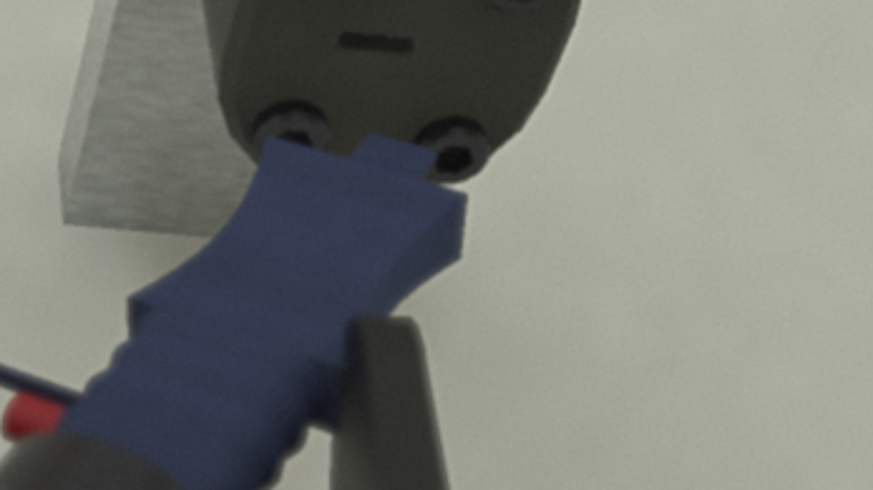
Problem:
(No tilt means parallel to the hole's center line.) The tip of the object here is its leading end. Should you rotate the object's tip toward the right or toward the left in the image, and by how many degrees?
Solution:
Toward the left, 29°

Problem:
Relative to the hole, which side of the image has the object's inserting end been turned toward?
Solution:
Right

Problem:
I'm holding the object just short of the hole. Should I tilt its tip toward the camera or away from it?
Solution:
Toward the camera.

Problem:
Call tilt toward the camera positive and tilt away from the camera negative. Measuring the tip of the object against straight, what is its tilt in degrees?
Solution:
-17°

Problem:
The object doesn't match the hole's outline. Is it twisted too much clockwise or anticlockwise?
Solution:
anticlockwise

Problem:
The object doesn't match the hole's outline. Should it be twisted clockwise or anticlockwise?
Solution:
clockwise

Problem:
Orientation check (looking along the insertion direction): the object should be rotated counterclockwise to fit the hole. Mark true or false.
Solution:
False
